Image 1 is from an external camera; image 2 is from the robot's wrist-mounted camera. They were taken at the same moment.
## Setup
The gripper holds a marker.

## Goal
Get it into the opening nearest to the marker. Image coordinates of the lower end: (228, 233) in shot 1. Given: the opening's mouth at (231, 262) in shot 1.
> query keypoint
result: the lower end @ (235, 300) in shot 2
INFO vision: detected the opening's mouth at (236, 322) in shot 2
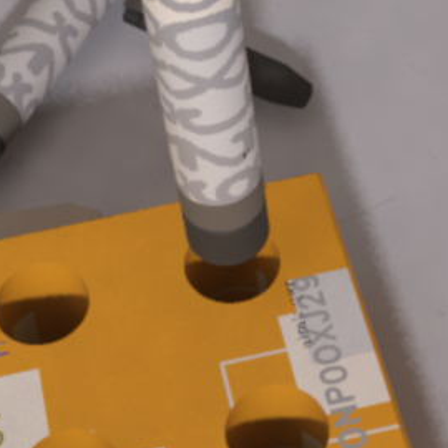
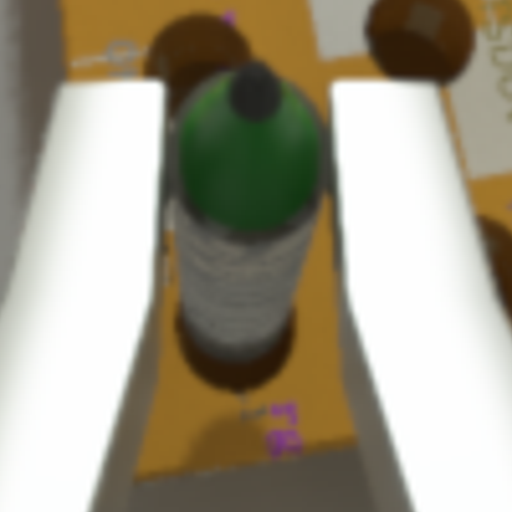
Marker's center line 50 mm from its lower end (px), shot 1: (197, 45)
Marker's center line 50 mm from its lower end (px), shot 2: (242, 227)
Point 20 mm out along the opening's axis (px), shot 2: (234, 306)
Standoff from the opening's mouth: 0.0106 m
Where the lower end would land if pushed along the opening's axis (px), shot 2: (235, 309)
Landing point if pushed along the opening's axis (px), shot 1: (232, 270)

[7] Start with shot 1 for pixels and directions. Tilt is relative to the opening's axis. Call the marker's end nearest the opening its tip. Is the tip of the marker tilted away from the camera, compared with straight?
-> Yes

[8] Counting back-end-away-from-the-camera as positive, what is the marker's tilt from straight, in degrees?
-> -2 degrees

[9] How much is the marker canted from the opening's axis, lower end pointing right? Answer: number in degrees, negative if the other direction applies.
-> 1

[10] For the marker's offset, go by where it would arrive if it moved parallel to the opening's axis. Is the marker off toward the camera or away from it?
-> toward
